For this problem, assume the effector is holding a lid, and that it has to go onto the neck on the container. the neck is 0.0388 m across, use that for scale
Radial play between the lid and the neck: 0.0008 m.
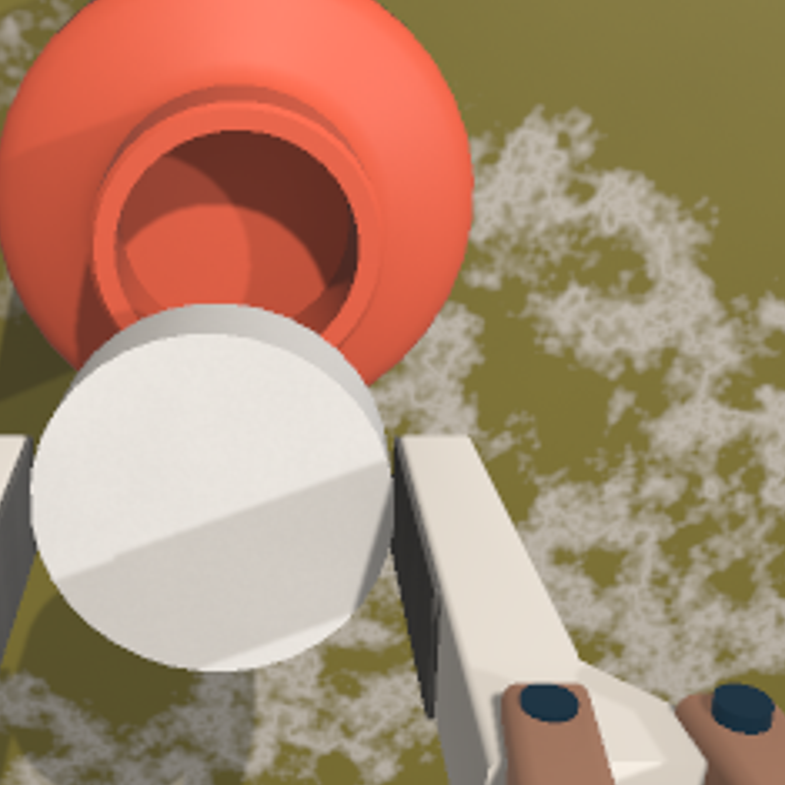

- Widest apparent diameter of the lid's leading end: 336 px
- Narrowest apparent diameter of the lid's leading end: 310 px
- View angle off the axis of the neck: 16°
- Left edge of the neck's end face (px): (93, 255)
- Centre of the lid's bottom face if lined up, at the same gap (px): (238, 272)
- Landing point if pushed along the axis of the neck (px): (219, 436)
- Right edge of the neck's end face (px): (379, 248)
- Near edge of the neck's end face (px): (233, 108)
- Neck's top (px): (237, 252)
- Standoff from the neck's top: 9.2 mm
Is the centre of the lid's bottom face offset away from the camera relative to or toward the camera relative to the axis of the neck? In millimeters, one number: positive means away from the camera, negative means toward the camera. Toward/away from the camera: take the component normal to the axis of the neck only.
26.1
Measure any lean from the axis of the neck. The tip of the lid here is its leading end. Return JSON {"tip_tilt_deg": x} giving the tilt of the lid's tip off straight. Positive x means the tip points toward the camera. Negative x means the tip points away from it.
{"tip_tilt_deg": -3}
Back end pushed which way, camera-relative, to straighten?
Away from the camera.
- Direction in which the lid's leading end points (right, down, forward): [0.05, -0.29, 0.95]
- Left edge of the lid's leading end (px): (53, 465)
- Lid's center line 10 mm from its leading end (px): (213, 495)
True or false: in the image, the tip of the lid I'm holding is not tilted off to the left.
True
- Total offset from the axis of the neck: 26.2 mm
